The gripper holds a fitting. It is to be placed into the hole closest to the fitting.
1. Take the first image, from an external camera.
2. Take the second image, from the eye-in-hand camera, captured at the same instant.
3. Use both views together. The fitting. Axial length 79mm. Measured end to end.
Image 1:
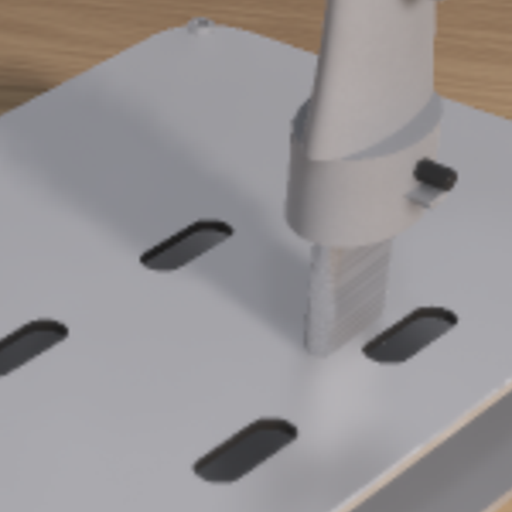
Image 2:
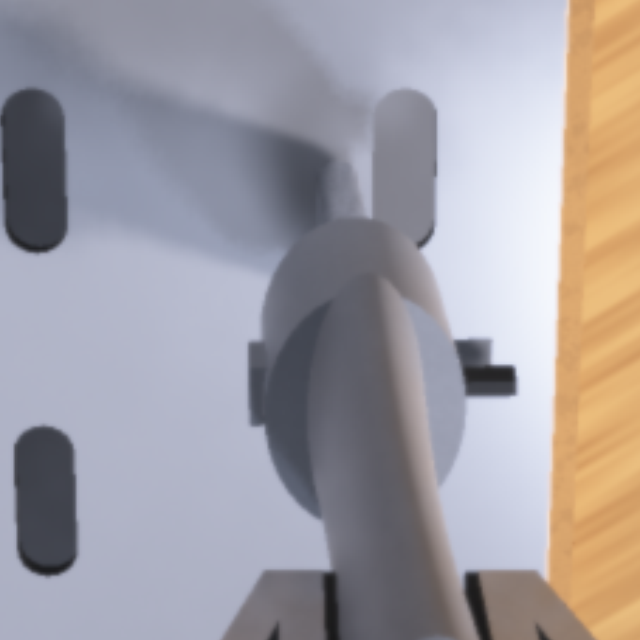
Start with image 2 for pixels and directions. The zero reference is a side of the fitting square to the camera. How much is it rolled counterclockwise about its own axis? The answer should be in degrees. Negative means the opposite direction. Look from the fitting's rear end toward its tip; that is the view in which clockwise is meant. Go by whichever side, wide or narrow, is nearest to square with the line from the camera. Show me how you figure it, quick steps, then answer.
Across its tip, its midline runs from (316, 227) to (356, 227)
Square to the camera, that would run from (316, 230) to (355, 224)
So it's rolled about 9° clockwise
Answer: -9

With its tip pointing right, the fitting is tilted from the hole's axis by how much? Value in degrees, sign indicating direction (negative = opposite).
-2

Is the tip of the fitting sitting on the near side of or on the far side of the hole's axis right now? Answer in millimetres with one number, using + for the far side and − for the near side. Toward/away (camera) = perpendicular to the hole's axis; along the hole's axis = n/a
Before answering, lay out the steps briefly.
Image 2: tip at (336, 227), hole at (404, 171)
Image 1: tip at (343, 329), hole at (410, 334)
Let g be the gap along the axis, d the offset away from image 2's camera, and s the offset to the right in image 2
s ≈ -8.3 mm
In image 2 it looks 4.6 mm out along the axis: 0.37 g + 0.93 d + 0.06 s = 4.6
In image 1 it looks -0.2 mm out along the axis: 0.86 g - 0.47 d - 0.19 s = -0.2
Solving: g = 0.8 mm, d = 5.2 mm
Answer: 5.2

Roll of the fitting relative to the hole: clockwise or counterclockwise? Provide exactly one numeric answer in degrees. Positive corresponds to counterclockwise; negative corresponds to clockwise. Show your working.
Across its tip, its midline runs from (316, 227) to (356, 227)
Matched to the hole, that would run from (316, 227) to (356, 227)
So it's rolled about 0°
Answer: 0

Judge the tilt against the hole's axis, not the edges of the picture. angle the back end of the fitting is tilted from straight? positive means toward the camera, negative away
-4°

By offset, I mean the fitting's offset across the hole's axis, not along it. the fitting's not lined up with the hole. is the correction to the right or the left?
to the right
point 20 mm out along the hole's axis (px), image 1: (426, 212)
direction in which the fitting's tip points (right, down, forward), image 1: [0.03, 0.73, 0.69]
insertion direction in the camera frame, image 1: [0.02, 0.78, 0.62]
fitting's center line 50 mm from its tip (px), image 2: (382, 518)
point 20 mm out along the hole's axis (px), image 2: (419, 246)
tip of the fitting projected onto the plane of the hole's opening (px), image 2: (335, 224)
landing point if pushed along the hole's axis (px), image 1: (343, 333)
